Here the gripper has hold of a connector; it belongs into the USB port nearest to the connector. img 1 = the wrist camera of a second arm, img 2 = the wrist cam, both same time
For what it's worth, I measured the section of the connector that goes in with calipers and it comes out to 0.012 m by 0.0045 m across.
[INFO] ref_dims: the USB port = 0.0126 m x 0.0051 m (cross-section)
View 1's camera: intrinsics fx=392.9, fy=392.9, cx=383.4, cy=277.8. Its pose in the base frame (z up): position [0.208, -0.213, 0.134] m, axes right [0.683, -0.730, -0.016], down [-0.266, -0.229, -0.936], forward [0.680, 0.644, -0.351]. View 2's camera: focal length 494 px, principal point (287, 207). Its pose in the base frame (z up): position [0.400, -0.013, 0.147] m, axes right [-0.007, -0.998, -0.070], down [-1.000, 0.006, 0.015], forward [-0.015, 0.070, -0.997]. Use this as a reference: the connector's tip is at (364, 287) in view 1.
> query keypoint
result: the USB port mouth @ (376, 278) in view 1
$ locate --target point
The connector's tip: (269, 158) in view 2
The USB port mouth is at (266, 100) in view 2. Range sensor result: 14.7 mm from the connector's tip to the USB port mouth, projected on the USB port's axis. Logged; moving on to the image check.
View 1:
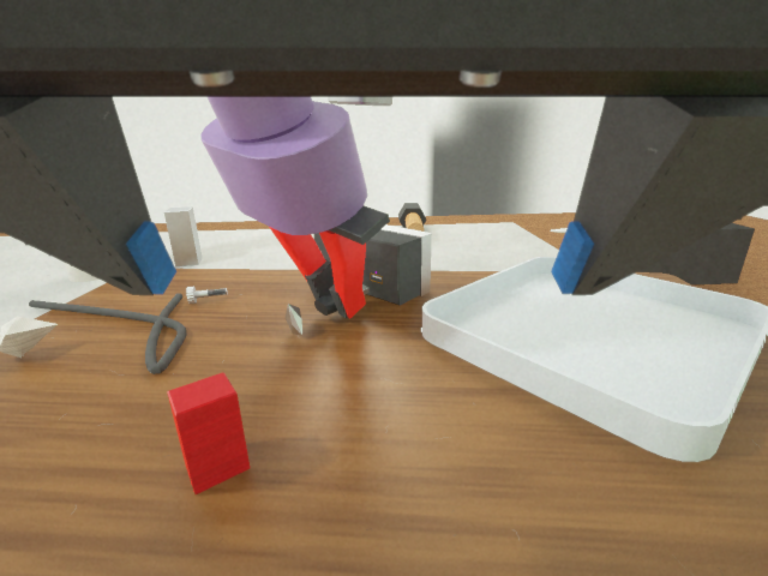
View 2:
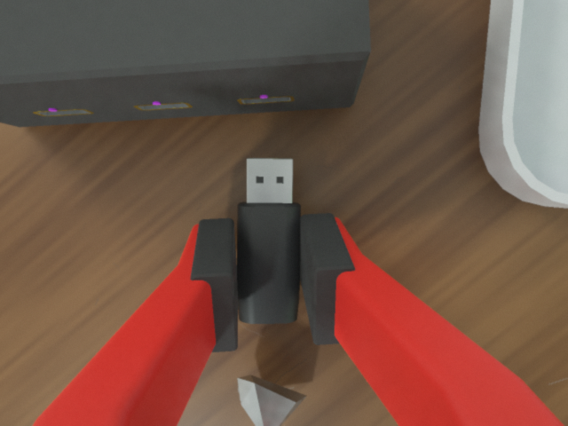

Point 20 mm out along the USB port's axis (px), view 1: (359, 285)
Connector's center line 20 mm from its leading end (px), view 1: (345, 296)
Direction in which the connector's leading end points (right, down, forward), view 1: [0.70, -0.34, 0.63]
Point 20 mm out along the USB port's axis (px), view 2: (269, 177)
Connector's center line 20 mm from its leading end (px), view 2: (269, 232)
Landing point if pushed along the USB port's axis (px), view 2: (267, 102)
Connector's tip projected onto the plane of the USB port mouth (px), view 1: (376, 282)
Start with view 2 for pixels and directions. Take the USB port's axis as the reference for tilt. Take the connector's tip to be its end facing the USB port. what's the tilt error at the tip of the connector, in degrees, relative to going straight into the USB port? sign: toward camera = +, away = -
+5°
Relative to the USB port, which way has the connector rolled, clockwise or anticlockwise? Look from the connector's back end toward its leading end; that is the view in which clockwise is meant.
Clockwise
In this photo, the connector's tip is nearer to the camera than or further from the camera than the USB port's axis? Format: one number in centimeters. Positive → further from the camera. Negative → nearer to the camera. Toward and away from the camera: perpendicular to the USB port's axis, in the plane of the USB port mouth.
0.32
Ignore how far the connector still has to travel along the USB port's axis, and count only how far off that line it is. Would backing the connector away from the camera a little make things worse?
Yes
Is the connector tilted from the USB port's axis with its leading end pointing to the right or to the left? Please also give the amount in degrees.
Right, 3°
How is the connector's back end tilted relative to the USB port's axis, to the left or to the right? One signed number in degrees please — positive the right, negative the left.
-3
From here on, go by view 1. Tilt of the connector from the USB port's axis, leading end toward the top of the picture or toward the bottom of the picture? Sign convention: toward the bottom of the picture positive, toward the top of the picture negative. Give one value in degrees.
-2
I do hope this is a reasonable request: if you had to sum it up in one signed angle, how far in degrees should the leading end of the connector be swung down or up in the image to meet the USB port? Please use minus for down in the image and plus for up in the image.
-2°
